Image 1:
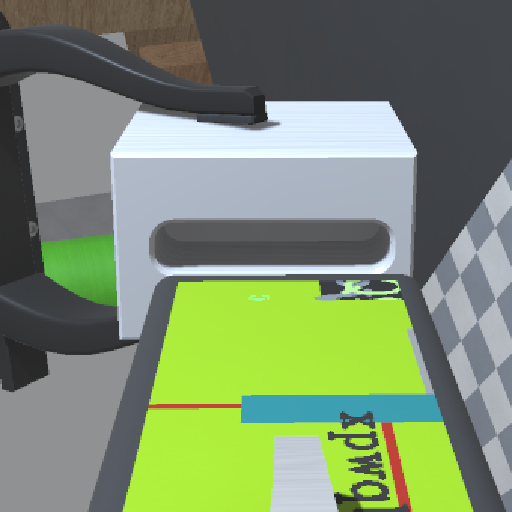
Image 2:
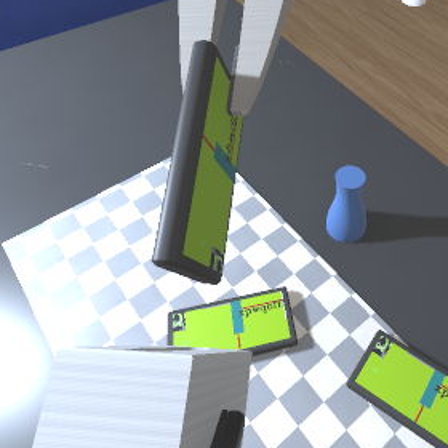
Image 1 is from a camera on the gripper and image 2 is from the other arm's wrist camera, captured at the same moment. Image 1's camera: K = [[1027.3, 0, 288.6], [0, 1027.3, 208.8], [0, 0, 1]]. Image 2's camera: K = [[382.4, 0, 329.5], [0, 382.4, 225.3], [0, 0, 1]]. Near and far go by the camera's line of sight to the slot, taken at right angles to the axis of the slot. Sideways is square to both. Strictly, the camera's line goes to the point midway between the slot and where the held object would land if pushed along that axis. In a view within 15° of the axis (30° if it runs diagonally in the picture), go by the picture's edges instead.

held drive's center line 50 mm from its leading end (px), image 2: (207,168)
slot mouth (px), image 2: (175,348)
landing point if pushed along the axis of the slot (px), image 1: (285,248)
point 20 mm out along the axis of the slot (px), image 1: (272,280)
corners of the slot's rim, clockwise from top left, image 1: (152,224), (391,223), (389,271), (154,272)
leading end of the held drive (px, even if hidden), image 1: (287,297)
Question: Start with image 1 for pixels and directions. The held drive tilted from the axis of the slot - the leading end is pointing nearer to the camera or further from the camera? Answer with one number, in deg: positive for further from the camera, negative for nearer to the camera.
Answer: 0
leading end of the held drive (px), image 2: (190,276)
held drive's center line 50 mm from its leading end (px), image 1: (292,422)
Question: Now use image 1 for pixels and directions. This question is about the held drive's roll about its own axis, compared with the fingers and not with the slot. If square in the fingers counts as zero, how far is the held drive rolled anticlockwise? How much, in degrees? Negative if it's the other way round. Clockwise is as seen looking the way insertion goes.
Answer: 0
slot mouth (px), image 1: (272,248)
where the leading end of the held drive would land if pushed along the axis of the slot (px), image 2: (178,348)
